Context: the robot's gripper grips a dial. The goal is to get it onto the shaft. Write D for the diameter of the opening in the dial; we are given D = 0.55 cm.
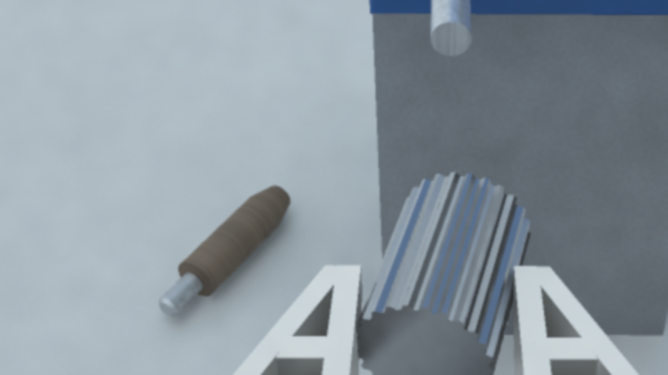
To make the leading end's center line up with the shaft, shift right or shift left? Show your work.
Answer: Leading end at (466, 222), shaft at (451, 39)
Gap along the axis ≈ 28.5 mm
Pushed straight on, it lands at (463, 73)
Its miss has a component of 11.9 px right
Scale that way ≈ 7.74 px/mm
Offset = 11.9 / 7.74 = 1.5 mm
Answer: left

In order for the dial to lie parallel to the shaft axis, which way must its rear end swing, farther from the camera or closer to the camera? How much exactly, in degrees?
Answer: farther, 1°

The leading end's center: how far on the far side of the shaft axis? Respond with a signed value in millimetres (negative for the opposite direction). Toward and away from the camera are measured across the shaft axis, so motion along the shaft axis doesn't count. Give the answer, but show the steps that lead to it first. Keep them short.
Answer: Leading end at (466, 222), shaft at (451, 39)
Gap along the axis ≈ 28.5 mm
Pushed straight on, it lands at (463, 73)
Its miss has a component of 34.6 px farther from the camera
Scale that way ≈ 6.41 px/mm
Offset = 34.6 / 6.41 = 5.4 mm
Answer: 5.4

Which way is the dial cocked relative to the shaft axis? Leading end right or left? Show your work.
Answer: Leading end at (466, 222)
20 mm back along its center line: (423, 355)
If it were straight, that would be at (470, 360)
The difference has a component of 46.9 px left
At about 10.13 px/mm, that's 46.9 / 10.13 = 4.6 mm
Its rear end leans asin(4.6 / 20) = 13° that way, so its leading end points right
Answer: right
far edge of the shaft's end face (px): (451, 56)
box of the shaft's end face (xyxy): [430, 22, 471, 55]
